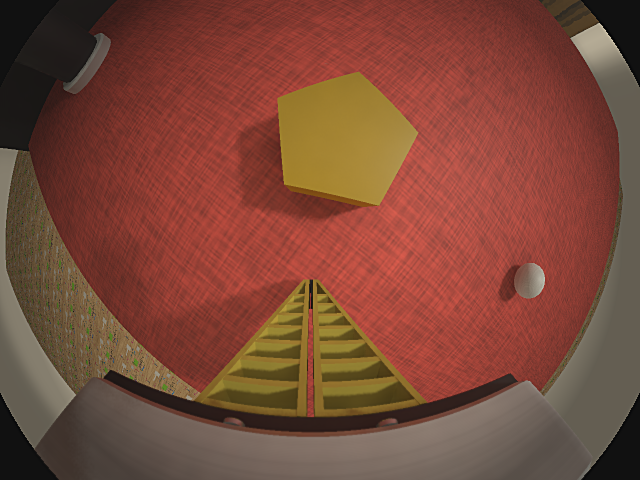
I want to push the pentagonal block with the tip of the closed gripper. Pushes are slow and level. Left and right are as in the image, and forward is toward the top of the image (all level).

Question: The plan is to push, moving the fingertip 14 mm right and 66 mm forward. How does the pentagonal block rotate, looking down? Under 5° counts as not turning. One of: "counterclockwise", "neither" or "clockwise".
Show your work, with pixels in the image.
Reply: The push goes from (311, 284) to (334, 176).
In the image, it goes mostly up.
The center of mass is at (341, 142).
The push's line passes through the center of mass.
Pushing up, through the center of mass, slides it with almost no turn.
Answer: neither

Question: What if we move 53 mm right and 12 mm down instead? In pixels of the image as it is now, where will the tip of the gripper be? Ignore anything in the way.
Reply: (387, 277)

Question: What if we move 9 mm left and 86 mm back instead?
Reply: (300, 386)
